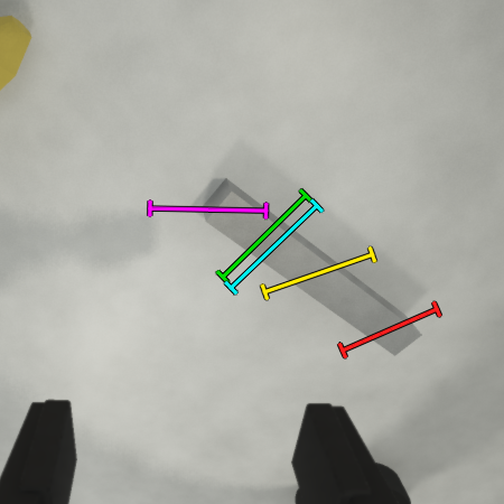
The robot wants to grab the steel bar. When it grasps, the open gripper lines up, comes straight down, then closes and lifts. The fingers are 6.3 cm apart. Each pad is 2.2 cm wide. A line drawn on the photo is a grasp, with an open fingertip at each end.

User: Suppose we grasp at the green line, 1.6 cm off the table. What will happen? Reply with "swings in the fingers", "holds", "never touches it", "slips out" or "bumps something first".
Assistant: holds
